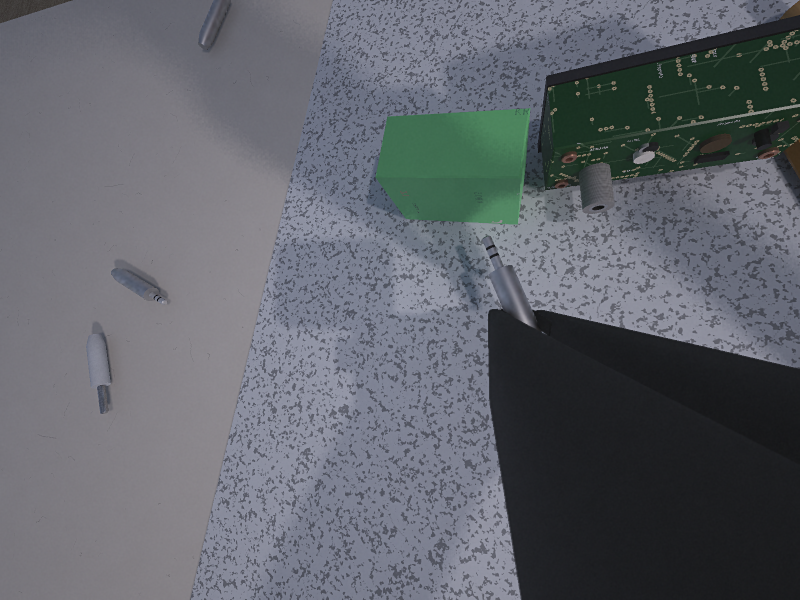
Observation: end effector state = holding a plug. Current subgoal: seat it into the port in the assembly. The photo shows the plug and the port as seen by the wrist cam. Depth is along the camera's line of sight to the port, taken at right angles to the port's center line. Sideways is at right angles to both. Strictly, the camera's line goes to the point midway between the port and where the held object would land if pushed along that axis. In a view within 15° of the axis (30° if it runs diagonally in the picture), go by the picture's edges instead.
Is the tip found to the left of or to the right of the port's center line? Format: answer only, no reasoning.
left

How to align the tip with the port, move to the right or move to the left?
right

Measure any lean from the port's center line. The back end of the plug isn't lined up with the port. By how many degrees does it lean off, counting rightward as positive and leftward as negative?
+18°

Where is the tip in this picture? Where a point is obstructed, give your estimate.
(486, 237)

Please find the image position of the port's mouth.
(598, 207)

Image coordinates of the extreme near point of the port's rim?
(598, 205)

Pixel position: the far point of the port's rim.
(597, 210)

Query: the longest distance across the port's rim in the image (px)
13 px

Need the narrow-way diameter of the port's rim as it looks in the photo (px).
4 px

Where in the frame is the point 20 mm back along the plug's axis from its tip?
(506, 284)

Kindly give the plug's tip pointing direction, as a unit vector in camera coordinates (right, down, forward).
[-0.33, -0.92, 0.21]

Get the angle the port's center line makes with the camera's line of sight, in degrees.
68°

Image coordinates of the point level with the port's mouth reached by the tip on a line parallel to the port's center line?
(484, 213)

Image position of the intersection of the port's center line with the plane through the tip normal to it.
(601, 231)

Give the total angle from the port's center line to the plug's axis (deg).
19°
